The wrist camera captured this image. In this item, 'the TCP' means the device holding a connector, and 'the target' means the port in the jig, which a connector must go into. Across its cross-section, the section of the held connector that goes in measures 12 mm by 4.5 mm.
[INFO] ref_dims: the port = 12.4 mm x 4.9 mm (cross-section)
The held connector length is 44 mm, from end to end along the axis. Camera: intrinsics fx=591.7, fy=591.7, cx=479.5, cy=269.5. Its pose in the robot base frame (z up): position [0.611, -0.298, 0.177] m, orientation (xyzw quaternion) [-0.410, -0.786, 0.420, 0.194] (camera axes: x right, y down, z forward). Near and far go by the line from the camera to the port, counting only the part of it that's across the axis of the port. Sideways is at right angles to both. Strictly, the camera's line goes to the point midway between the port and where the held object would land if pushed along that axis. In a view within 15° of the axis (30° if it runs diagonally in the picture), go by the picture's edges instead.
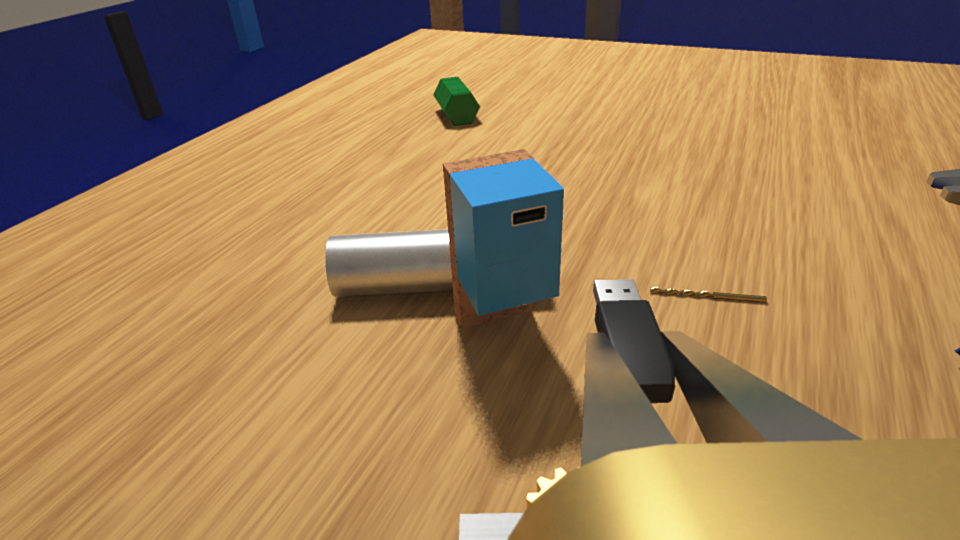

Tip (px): x=613, y=285
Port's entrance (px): x=528, y=215
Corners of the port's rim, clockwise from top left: x=512, y=213, x=544, y=206, x=544, y=218, x=513, y=224
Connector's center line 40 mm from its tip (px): x=644, y=382
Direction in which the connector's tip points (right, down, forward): [-0.01, -0.58, 0.81]
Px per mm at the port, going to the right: 2.8
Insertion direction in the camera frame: [-0.32, -0.53, 0.79]
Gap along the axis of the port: 47.9 mm
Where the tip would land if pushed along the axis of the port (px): x=548, y=213
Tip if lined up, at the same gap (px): x=590, y=289

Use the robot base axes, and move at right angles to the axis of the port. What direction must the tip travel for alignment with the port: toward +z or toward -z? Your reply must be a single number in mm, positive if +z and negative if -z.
0.6

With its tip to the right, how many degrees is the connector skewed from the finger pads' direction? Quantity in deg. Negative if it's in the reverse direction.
0

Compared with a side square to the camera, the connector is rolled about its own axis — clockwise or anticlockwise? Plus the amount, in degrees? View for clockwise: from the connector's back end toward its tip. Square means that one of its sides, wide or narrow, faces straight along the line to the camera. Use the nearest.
Clockwise, 20 degrees

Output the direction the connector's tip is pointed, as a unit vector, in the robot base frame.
[-0.80, -0.60, 0.01]

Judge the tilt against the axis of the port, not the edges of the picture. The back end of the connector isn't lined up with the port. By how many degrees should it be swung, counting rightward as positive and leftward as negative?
+15°

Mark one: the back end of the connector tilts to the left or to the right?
left

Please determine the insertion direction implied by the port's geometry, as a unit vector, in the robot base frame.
[-0.58, -0.81, 0.00]

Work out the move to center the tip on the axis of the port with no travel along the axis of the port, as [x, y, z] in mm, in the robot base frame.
[6.3, -4.5, 0.6]

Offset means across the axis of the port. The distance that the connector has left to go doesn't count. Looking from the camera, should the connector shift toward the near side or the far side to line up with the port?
Near side

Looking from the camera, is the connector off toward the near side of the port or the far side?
Far side
